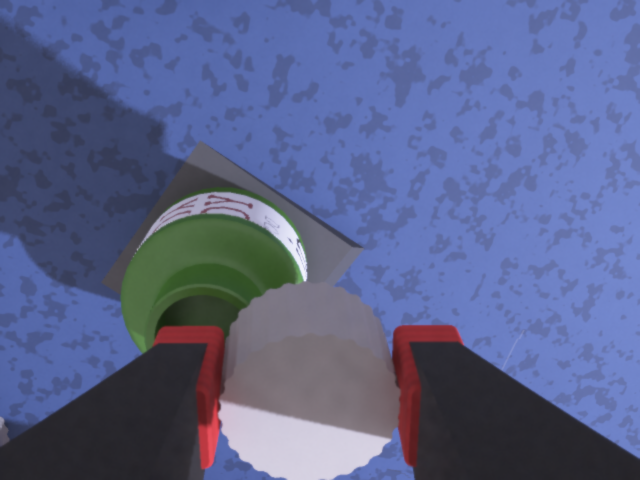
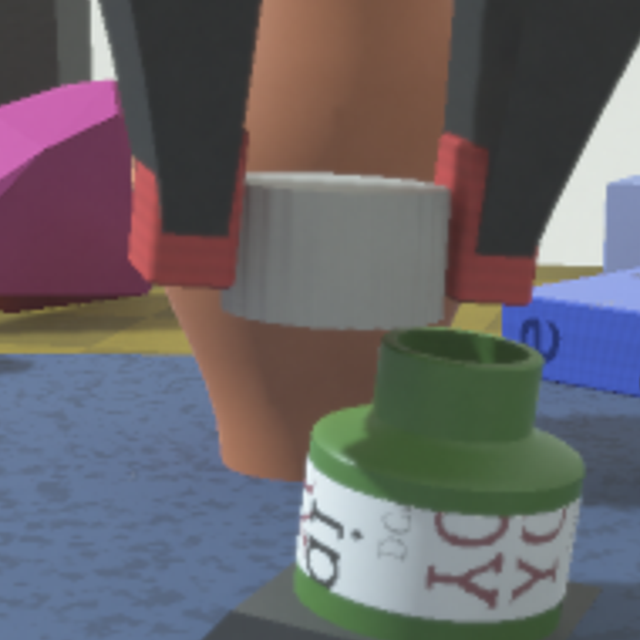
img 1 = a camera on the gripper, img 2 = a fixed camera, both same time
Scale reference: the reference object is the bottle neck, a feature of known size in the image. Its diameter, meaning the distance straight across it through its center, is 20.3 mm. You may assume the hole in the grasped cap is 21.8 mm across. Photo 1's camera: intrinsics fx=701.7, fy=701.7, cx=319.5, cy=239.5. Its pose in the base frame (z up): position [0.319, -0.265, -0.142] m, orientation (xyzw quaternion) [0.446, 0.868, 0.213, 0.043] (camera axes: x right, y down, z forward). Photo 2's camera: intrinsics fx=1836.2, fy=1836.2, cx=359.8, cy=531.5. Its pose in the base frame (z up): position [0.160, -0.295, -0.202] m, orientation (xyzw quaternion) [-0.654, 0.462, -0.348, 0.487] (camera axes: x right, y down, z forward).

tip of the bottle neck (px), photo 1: (204, 339)
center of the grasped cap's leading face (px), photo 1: (306, 352)
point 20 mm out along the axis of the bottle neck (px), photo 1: (184, 407)
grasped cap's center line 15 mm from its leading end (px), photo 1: (310, 410)
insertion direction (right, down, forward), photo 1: [-0.02, -0.34, 0.94]
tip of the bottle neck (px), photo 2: (462, 346)
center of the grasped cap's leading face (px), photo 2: (331, 311)
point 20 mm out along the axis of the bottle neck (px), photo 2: (486, 183)
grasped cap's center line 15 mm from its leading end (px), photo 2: (337, 184)
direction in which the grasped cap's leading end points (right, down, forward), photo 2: [-0.05, 0.96, 0.26]
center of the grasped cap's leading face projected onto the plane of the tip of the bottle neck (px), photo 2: (328, 338)
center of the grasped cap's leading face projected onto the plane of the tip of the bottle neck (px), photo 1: (306, 343)
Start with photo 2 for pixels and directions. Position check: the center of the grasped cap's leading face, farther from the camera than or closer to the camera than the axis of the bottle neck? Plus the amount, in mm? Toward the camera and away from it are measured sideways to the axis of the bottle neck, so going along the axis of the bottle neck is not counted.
closer, 5.2 mm
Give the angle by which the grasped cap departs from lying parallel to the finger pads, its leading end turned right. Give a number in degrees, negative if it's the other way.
+3
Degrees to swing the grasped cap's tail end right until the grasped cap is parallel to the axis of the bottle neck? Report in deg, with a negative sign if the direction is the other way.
+4
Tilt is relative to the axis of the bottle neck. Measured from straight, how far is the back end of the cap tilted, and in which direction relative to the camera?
3°, away from the camera
